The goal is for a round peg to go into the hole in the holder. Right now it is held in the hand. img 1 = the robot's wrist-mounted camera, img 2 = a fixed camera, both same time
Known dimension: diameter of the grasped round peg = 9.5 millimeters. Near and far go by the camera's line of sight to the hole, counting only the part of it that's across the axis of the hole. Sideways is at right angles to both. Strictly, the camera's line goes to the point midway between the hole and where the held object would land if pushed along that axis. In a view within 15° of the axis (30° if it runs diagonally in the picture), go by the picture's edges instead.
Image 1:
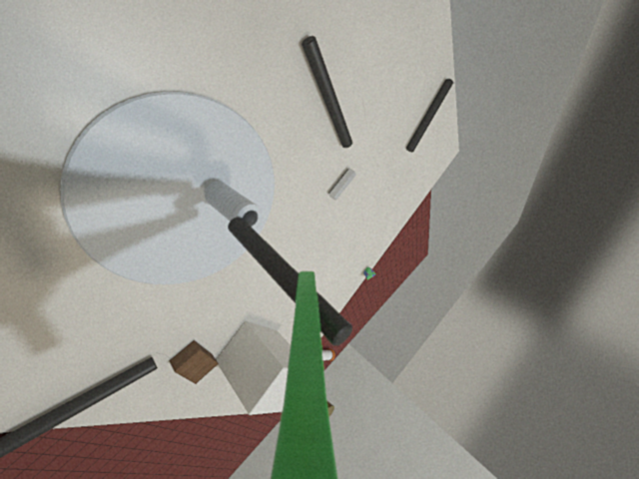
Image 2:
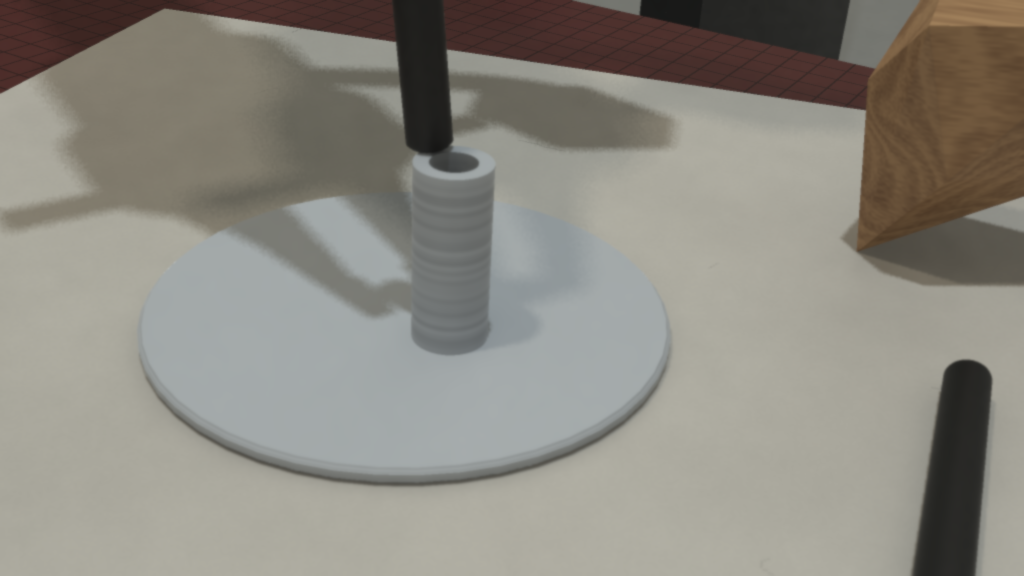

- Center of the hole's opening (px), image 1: (250, 218)
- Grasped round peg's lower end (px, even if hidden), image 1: (235, 224)
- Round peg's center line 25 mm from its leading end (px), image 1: (260, 250)
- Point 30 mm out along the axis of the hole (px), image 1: (283, 243)
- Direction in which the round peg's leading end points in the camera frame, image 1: [-0.64, -0.51, 0.57]
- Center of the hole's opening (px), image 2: (454, 162)
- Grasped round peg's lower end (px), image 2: (429, 144)
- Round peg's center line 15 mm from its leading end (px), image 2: (423, 73)
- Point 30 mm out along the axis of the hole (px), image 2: (458, 11)
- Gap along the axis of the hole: 1 mm
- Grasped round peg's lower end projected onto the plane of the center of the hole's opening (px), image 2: (429, 146)
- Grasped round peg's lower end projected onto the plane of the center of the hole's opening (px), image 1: (235, 223)

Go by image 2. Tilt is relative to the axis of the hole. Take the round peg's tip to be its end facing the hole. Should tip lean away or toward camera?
toward

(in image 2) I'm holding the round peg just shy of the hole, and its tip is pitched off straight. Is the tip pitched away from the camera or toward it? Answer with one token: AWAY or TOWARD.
AWAY

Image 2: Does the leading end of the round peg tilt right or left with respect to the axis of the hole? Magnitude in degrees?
5.2 degrees right

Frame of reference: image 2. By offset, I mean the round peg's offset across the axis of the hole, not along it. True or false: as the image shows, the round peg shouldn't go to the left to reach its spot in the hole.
True

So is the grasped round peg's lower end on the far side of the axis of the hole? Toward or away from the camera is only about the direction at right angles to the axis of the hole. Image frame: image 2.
Yes

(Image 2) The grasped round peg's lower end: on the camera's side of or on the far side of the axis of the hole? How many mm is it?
7 mm to the far side
